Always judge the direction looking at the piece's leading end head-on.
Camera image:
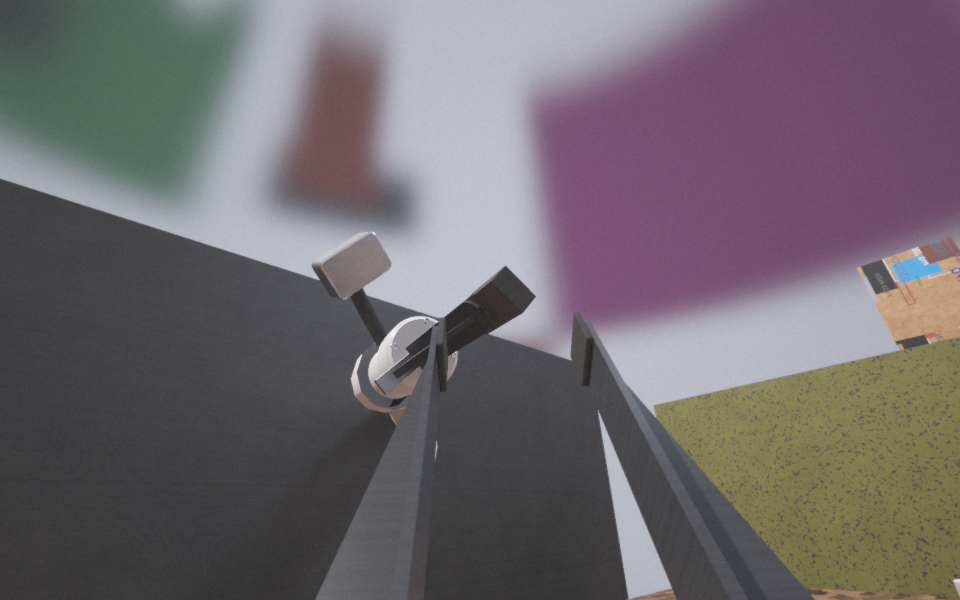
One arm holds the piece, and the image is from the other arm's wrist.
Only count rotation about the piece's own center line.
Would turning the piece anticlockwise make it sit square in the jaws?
no
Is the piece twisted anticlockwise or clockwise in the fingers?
anticlockwise
